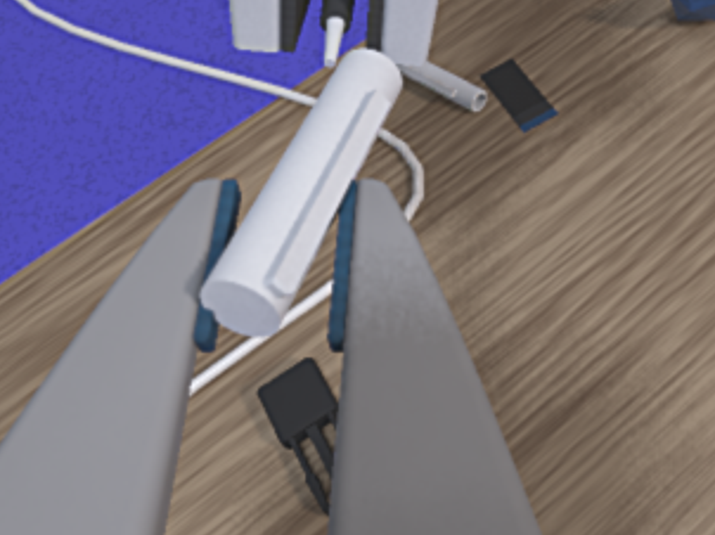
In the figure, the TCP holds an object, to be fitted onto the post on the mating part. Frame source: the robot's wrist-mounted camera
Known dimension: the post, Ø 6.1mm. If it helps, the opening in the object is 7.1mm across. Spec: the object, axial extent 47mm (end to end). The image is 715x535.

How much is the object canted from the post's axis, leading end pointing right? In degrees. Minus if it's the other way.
+16
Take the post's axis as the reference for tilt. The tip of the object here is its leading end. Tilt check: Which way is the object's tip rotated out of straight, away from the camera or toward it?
The tip is rotated 4° away from the camera.
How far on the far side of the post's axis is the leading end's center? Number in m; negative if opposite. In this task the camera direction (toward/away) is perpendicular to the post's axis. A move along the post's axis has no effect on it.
-0.0038
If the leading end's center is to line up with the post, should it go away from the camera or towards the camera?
away
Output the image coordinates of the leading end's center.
(371, 74)
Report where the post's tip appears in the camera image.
(329, 63)
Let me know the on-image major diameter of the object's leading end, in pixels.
66
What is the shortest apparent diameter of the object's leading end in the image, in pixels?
47
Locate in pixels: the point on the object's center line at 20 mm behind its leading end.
(324, 159)
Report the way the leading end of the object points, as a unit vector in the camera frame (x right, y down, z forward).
[0.26, -0.61, 0.74]
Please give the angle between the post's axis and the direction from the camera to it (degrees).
45
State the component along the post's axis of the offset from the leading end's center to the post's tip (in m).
0.0051
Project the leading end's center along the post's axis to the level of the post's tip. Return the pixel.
(373, 52)
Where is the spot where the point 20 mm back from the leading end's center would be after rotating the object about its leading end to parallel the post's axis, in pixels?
(361, 173)
